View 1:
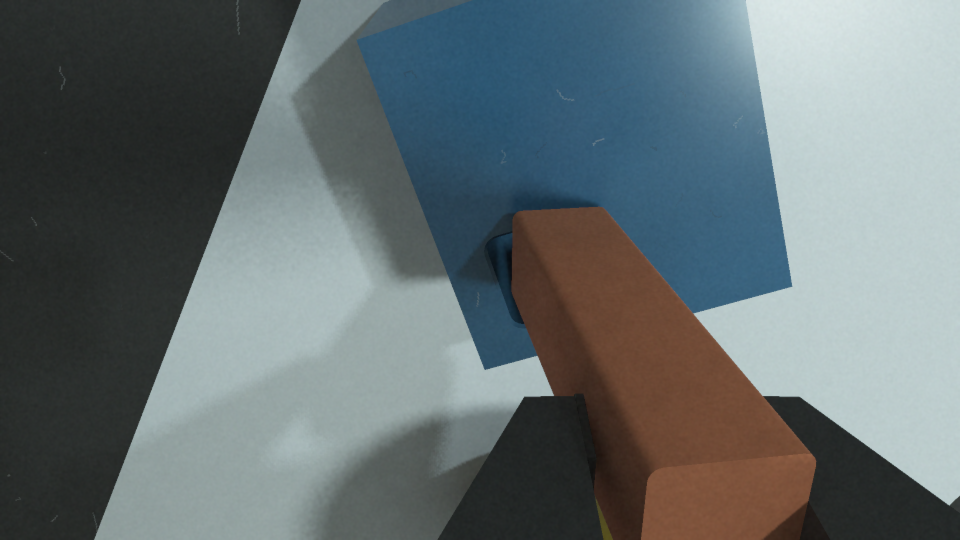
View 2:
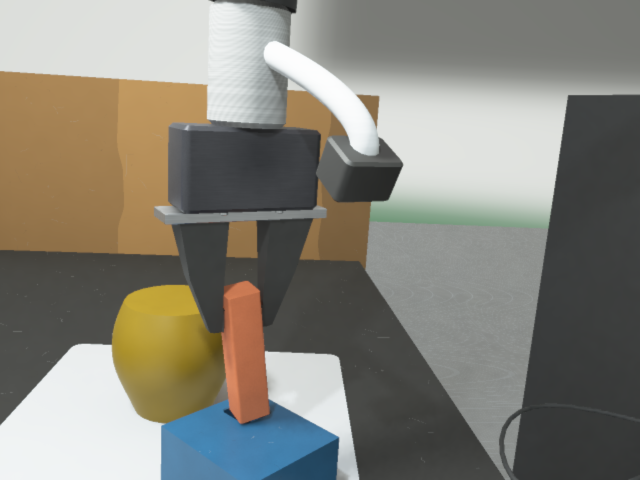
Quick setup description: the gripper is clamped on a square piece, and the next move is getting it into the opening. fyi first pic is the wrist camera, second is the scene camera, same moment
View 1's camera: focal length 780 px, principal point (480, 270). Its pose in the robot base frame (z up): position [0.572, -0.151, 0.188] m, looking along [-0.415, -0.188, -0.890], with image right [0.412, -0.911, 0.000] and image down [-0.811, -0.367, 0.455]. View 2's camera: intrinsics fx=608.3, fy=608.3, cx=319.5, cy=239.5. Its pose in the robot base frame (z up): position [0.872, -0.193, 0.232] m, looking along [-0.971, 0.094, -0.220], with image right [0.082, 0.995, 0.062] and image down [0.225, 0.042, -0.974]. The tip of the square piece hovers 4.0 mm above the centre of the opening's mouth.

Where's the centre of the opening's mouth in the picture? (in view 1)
(548, 272)
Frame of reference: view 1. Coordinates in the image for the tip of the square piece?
(558, 253)
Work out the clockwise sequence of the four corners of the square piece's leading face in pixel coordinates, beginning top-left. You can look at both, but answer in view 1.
(512, 211), (607, 206), (601, 292), (511, 298)
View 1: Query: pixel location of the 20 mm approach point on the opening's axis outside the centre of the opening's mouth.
(556, 317)
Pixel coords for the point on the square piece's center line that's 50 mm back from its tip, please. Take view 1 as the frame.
(631, 375)
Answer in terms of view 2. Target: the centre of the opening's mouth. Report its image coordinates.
(247, 411)
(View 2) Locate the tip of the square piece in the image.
(249, 410)
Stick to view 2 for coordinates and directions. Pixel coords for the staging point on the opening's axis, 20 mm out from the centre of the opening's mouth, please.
(248, 383)
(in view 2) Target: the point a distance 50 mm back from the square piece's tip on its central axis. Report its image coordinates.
(243, 341)
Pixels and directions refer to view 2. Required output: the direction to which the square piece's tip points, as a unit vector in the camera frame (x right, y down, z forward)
[0.04, 0.94, 0.32]
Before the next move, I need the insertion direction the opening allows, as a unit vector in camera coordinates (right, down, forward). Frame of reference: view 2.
[-0.06, 0.97, 0.22]
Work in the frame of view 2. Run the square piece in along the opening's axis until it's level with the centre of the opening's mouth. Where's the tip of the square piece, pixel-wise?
(249, 416)
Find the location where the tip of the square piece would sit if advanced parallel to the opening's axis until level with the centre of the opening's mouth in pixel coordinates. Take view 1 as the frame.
(557, 245)
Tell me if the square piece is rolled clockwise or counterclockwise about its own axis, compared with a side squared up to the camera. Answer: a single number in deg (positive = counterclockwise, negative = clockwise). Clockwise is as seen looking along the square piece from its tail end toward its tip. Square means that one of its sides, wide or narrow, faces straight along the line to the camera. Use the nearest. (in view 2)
20
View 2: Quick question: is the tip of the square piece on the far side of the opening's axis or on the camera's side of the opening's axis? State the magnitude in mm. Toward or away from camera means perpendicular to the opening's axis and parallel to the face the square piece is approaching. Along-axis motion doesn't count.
camera's side, 7 mm
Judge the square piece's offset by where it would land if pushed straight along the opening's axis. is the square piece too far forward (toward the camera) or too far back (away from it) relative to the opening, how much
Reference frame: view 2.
too far forward, 7 mm
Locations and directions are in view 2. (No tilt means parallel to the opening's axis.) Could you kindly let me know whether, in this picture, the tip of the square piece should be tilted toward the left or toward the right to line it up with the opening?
The tip should be tilted toward the left.
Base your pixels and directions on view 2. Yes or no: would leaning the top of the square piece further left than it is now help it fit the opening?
no
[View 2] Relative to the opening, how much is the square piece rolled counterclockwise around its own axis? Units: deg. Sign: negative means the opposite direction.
-18
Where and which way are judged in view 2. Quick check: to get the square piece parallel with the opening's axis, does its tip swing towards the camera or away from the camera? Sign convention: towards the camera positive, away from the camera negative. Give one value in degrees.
6
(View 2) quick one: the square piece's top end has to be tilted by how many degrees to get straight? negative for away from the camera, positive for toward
-6°
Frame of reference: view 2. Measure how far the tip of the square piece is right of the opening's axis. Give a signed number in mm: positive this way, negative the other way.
1
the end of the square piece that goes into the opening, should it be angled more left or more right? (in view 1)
right
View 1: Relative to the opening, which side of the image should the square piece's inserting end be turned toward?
Right
